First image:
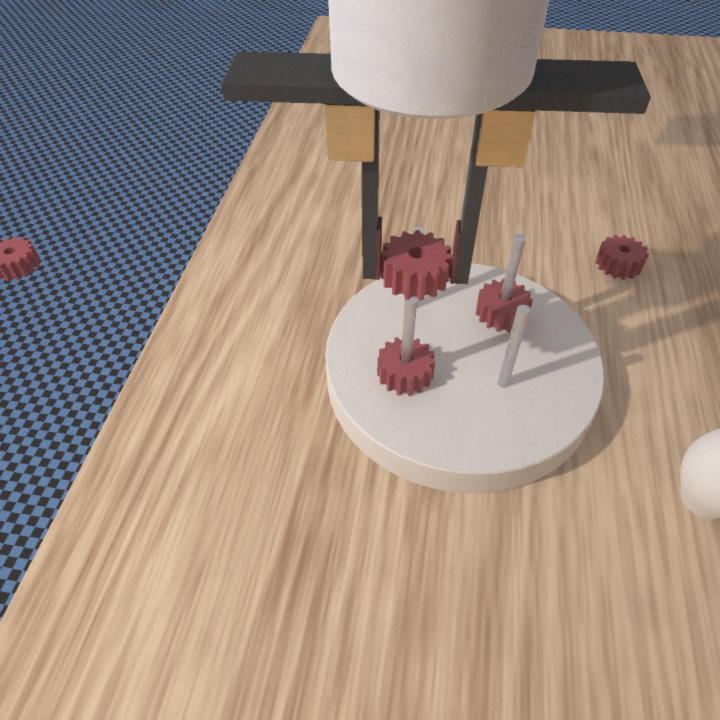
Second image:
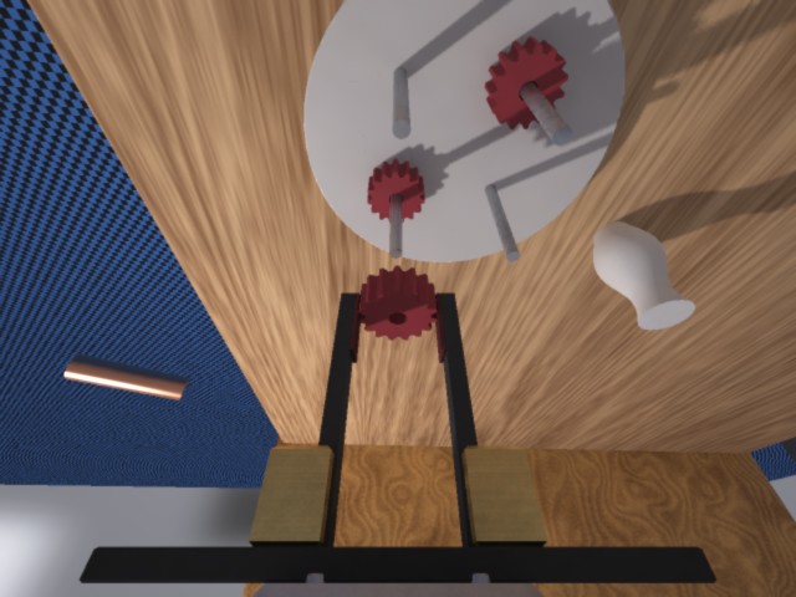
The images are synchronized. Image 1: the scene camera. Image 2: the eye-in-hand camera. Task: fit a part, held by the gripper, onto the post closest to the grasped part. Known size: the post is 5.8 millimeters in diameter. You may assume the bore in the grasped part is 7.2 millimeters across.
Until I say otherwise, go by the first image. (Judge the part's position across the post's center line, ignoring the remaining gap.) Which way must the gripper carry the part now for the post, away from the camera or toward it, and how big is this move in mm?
Away from the camera, 5 mm.
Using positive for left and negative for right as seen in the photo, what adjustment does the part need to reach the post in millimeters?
+1 mm
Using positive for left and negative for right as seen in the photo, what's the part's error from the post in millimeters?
-1 mm
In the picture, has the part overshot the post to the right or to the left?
It has overshot to the right.
